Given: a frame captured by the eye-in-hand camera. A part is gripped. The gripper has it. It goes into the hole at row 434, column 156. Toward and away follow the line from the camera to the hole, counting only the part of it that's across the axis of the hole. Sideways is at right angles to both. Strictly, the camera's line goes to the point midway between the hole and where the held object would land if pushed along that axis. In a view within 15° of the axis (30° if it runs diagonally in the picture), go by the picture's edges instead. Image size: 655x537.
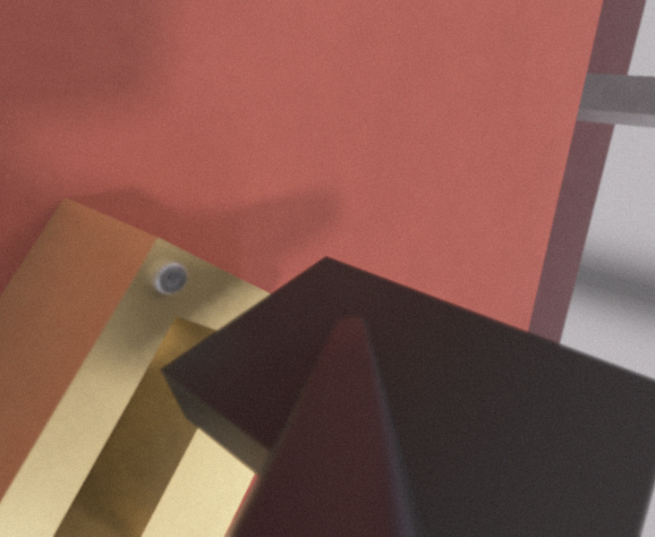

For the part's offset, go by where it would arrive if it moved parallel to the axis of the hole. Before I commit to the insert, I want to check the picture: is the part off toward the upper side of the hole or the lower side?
It's off toward the upper side in the picture.
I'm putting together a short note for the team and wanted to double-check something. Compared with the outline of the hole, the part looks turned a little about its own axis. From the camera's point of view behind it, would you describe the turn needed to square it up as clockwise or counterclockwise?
Counterclockwise
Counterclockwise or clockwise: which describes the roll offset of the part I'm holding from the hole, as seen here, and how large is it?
Clockwise, 36°.
